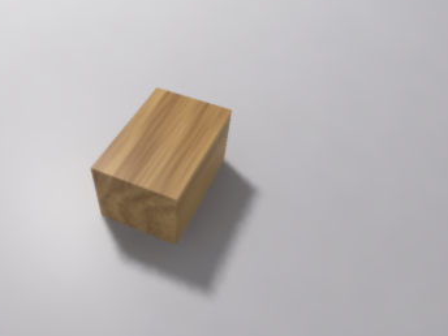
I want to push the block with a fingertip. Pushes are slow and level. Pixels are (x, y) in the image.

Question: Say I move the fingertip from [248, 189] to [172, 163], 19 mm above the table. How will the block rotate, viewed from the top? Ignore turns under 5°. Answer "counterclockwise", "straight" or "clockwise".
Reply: straight

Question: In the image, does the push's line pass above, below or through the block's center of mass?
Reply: Through it

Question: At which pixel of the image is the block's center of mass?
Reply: [166, 163]

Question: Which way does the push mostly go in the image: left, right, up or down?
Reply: left
